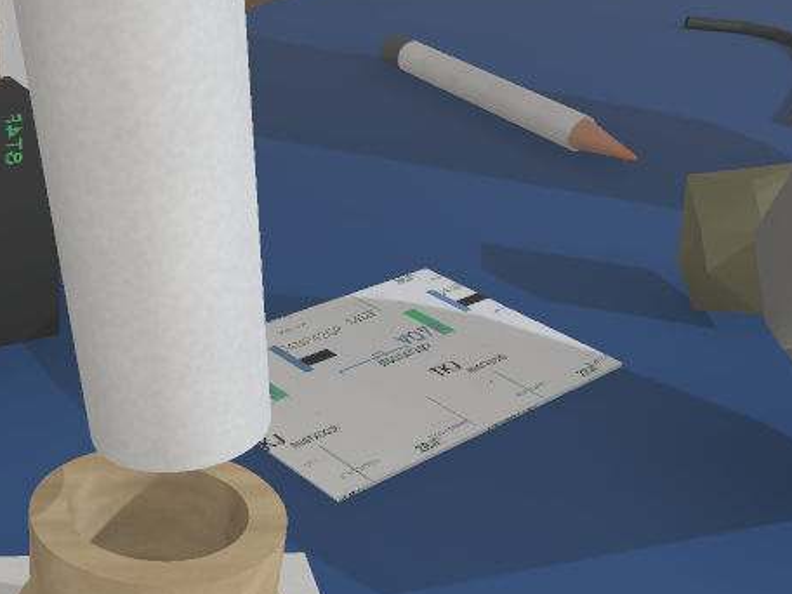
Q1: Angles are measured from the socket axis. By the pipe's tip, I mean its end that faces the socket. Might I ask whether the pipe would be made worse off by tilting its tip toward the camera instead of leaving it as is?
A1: No
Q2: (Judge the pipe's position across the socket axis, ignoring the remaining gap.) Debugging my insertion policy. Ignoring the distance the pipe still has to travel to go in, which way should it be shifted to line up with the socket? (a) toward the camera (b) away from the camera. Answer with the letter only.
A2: a
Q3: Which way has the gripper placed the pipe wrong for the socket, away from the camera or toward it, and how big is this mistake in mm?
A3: Away from the camera, 2.0 mm.
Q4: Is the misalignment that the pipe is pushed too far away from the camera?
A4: Yes
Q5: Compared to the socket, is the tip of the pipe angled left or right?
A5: Right.
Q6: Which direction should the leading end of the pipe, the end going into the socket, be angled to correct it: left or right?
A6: left
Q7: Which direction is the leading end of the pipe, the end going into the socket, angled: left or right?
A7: right
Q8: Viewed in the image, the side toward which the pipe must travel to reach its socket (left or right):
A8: Left
